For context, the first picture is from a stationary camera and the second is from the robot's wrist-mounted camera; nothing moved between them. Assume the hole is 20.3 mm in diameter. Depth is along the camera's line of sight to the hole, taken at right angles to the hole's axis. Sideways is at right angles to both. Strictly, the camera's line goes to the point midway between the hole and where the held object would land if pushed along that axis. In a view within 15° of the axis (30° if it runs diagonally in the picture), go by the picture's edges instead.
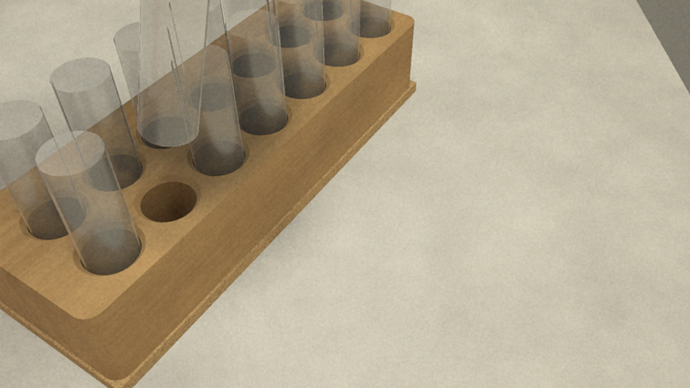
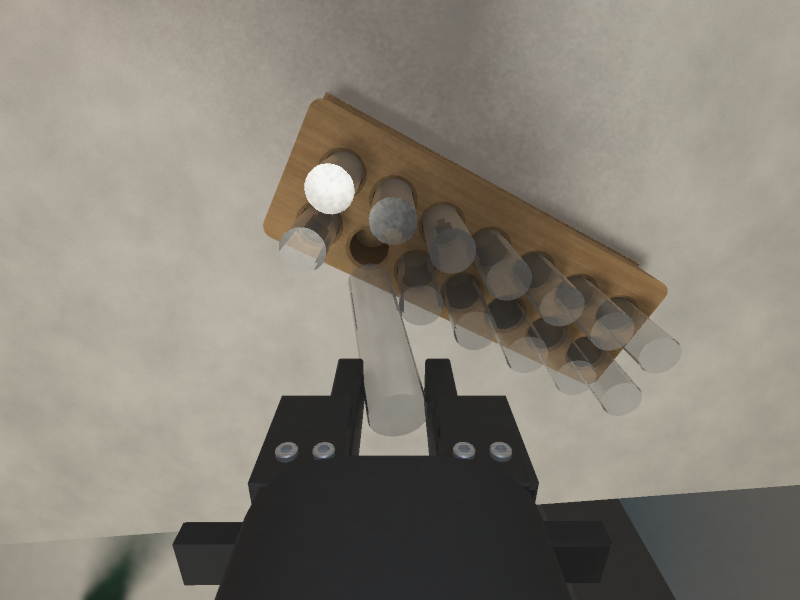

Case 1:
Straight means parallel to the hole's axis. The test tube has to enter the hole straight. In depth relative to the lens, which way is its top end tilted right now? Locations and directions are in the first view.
Away from the lens
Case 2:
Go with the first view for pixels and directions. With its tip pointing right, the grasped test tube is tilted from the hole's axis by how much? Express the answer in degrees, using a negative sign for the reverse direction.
-14
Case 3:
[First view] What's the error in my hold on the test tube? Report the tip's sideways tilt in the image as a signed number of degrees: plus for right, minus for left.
-14°
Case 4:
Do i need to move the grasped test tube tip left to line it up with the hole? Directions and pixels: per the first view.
Yes
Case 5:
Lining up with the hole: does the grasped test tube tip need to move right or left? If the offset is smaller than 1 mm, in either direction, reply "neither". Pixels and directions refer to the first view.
Left
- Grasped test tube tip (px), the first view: (168, 131)
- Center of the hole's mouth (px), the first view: (167, 197)
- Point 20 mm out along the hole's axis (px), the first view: (155, 157)
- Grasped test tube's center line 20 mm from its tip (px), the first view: (171, 77)
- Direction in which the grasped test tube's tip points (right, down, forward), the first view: [-0.20, 0.78, 0.60]
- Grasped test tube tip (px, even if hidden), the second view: (369, 281)
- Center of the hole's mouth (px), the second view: (369, 248)
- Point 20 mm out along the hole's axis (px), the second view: (366, 261)
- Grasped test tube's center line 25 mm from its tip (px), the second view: (376, 313)
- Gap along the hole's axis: 31 mm
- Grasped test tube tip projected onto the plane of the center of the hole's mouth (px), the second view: (372, 259)
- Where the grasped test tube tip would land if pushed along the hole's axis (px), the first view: (185, 195)
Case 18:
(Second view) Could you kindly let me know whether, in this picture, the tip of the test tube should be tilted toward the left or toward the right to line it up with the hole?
The tip should be tilted toward the right.
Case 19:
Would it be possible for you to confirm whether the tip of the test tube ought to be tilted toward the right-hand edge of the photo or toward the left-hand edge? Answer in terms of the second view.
It ought to be tilted toward the right-hand edge.
